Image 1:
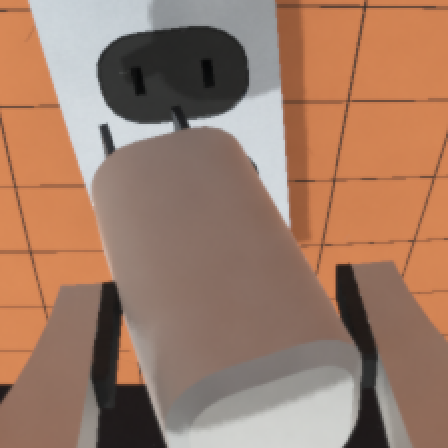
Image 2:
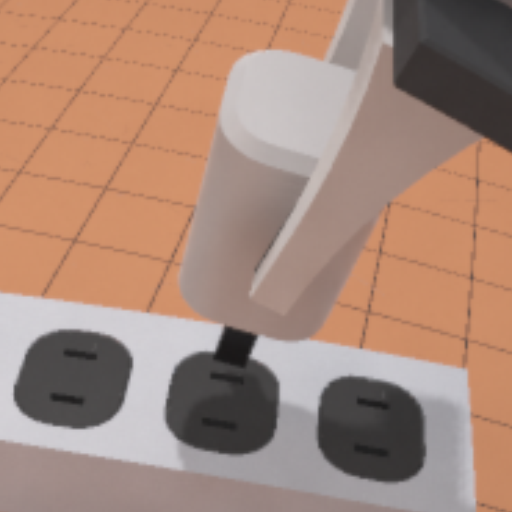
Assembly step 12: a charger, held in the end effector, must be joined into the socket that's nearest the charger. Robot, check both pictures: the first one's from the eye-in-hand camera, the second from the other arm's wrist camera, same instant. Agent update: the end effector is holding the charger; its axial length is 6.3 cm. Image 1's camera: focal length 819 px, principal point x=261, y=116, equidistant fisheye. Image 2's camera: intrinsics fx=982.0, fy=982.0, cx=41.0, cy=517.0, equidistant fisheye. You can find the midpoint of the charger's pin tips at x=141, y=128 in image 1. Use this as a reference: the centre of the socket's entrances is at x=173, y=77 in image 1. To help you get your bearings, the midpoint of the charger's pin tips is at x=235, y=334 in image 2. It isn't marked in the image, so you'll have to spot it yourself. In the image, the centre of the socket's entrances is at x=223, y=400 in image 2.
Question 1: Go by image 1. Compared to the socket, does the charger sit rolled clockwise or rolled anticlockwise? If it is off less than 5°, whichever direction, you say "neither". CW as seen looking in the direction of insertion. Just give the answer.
neither
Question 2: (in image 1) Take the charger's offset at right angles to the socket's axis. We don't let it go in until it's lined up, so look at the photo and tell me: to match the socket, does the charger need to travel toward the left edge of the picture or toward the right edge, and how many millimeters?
Toward the right edge, 6 mm
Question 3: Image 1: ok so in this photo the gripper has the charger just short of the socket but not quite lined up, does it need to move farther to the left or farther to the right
farther to the right
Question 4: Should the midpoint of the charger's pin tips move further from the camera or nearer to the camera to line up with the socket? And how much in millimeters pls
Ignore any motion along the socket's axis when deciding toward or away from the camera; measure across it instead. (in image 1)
1 mm nearer
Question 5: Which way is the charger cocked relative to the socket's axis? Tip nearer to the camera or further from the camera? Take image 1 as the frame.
further
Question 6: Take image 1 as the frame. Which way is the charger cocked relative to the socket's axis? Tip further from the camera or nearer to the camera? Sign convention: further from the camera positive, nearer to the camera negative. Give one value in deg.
9
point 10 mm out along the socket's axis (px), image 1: x=173, y=115
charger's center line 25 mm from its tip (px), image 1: x=181, y=224
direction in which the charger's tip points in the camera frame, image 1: [-0.35, -0.55, 0.76]
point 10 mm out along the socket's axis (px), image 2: x=229, y=364
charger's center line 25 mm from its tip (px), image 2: x=263, y=260
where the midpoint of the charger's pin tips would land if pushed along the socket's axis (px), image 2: x=228, y=380
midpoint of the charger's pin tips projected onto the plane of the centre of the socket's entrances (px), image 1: x=142, y=79
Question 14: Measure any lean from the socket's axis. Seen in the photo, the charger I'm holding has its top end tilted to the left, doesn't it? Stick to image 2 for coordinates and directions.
No
